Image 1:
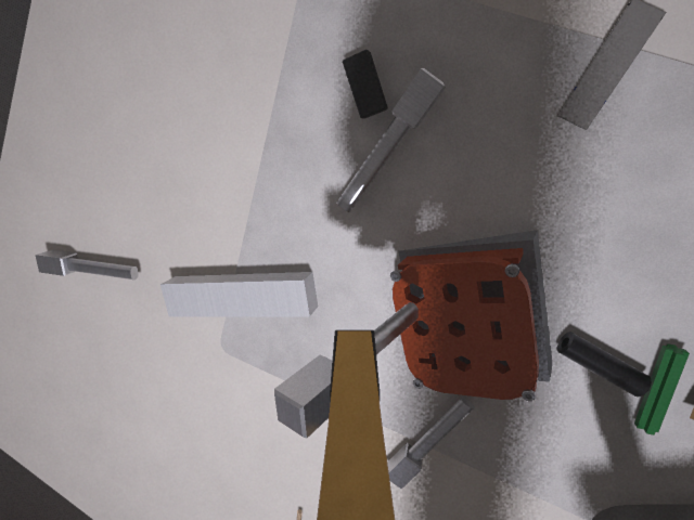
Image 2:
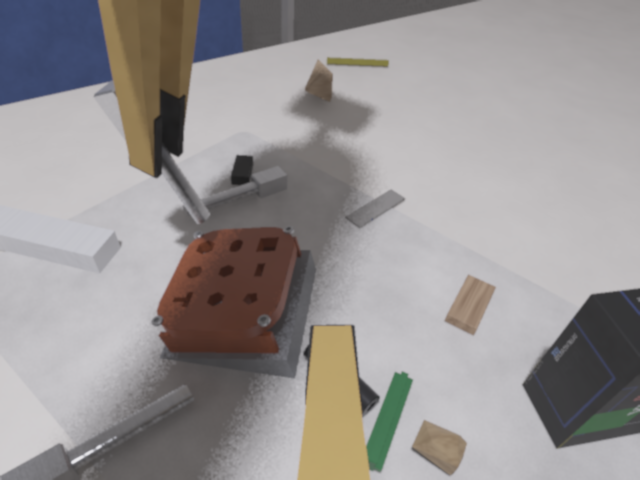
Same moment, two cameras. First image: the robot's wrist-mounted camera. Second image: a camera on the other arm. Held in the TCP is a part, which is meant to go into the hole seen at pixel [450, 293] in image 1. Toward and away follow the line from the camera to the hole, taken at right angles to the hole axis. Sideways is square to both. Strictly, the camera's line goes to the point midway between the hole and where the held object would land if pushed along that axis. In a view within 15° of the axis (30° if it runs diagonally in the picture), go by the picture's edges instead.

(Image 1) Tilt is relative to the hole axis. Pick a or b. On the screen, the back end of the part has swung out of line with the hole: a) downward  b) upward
a
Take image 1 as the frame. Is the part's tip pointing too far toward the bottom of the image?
No
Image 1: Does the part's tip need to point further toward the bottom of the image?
Yes
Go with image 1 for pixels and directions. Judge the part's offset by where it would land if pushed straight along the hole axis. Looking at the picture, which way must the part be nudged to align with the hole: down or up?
Up
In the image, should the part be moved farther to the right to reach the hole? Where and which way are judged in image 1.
Yes
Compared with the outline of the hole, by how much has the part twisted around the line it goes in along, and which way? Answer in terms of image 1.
Clockwise, 13.9°.
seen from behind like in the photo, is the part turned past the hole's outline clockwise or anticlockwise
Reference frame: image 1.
clockwise
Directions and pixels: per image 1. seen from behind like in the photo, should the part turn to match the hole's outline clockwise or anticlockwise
anticlockwise
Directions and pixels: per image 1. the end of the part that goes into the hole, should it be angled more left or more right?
left
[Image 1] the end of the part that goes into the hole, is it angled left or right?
right
